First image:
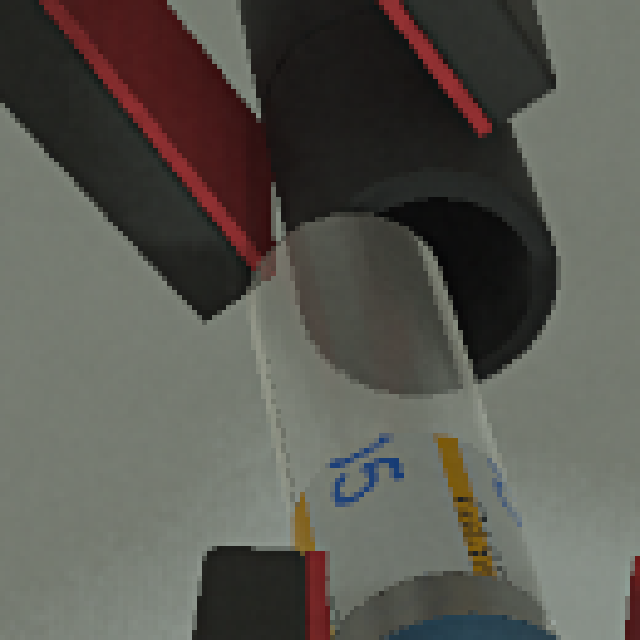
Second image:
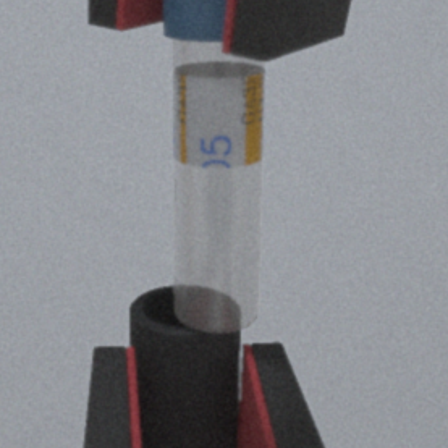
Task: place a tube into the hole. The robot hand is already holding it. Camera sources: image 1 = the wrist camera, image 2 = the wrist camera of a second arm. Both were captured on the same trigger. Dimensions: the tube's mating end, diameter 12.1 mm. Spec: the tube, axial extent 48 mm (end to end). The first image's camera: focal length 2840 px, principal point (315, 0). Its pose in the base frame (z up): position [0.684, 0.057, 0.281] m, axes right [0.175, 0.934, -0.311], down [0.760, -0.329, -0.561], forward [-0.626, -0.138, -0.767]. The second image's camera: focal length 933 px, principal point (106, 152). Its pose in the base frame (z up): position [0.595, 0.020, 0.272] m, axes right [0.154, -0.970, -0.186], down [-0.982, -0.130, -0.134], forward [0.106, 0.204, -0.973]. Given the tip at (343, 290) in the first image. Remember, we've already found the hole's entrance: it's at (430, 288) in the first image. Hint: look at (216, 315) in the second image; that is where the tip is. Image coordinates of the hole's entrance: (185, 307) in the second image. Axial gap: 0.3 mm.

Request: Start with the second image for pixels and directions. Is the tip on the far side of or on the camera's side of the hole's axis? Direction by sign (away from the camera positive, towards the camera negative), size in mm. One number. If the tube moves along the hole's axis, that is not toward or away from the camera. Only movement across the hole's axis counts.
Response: -3.0
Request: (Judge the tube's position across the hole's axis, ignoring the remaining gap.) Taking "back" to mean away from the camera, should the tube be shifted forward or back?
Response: back
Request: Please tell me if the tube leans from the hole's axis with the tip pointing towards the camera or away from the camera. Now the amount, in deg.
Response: towards, 1 deg
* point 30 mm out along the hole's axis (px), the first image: (515, 591)
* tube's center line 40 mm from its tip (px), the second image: (218, 35)
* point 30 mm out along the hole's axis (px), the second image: (186, 107)
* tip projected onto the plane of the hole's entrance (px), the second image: (216, 317)
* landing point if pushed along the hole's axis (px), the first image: (343, 287)
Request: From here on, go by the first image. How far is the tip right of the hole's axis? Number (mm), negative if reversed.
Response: -5.2
